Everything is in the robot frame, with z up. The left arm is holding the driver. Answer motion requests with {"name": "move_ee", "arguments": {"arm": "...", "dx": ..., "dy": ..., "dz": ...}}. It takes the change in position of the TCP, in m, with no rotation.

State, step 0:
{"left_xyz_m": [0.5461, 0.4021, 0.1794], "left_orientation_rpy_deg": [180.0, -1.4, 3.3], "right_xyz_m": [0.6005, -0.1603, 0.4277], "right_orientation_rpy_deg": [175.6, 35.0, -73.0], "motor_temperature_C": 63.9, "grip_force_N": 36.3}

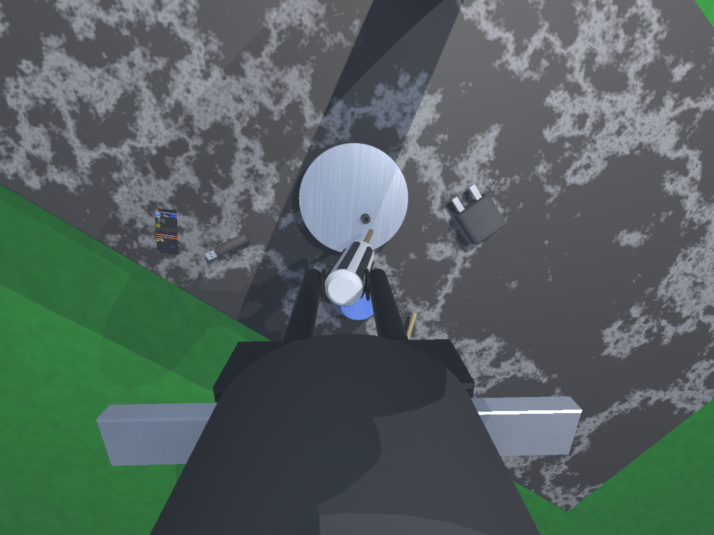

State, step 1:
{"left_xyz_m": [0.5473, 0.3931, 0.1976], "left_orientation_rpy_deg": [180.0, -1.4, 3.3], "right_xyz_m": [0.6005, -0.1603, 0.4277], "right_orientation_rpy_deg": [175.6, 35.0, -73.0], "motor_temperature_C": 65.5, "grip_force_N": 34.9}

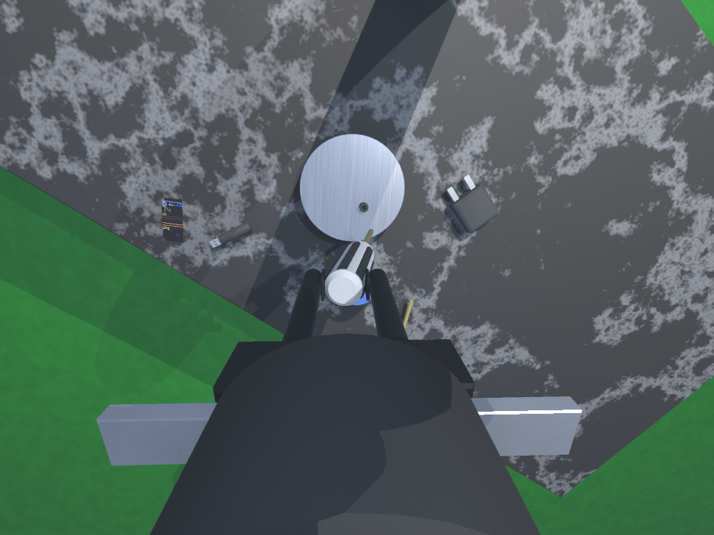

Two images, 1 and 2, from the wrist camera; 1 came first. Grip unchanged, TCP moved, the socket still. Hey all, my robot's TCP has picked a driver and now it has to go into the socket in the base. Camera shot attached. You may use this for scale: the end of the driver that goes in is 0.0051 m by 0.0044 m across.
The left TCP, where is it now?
[0.5473, 0.3931, 0.1976]

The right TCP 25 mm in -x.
{"name": "move_ee", "arguments": {"arm": "right", "dx": -0.0250, "dy": 0.0000, "dz": 0.0000}}

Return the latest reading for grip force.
34.9 N
